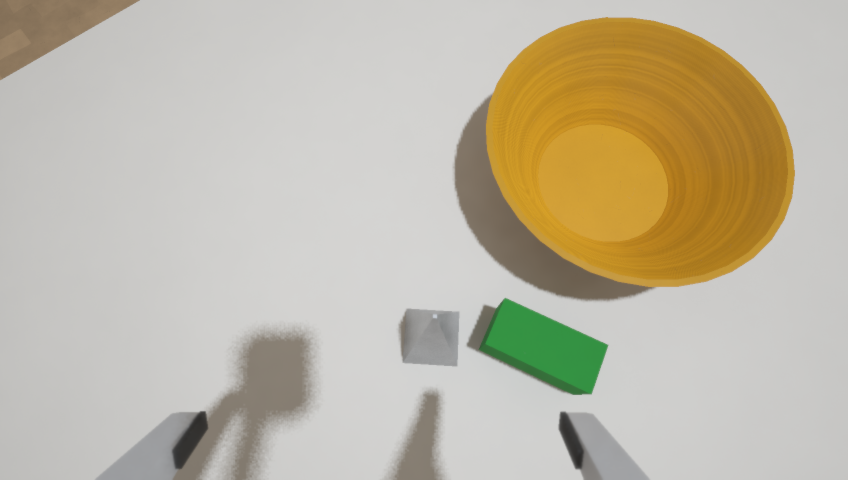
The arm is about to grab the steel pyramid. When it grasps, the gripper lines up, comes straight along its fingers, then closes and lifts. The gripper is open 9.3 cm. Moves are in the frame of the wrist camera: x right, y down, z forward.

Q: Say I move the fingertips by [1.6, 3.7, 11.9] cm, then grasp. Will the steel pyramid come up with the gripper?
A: No
